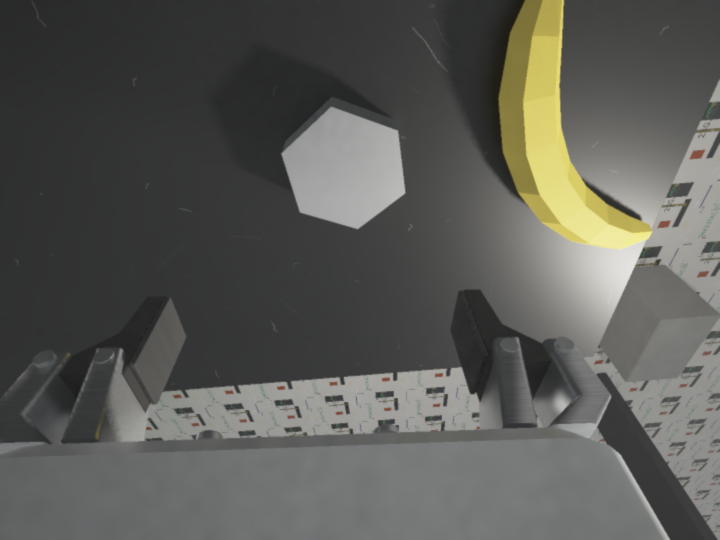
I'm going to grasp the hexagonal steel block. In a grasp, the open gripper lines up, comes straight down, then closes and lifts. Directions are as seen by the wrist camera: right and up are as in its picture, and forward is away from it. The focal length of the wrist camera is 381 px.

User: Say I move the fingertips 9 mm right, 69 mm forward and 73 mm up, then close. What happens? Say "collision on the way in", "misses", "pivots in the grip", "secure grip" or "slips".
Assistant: secure grip

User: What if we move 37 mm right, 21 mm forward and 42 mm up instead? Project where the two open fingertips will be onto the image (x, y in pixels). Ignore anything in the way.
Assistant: (301, 202) and (535, 199)

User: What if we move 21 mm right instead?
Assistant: (243, 317) and (516, 310)
